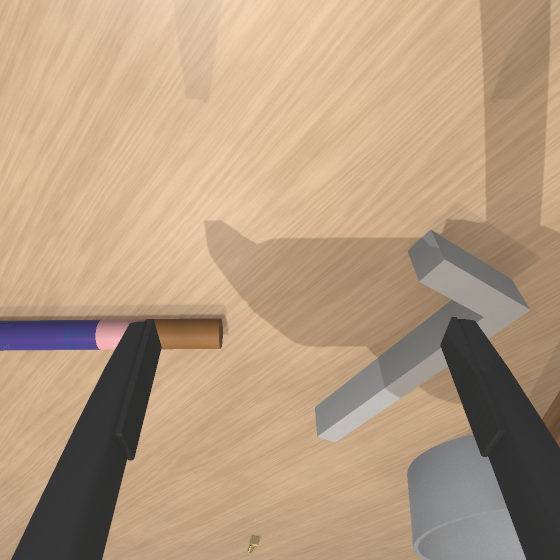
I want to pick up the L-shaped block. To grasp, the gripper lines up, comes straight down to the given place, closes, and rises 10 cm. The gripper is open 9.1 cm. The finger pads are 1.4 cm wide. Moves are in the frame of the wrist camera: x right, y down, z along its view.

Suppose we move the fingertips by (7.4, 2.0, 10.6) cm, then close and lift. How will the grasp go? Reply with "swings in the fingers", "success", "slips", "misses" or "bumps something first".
success
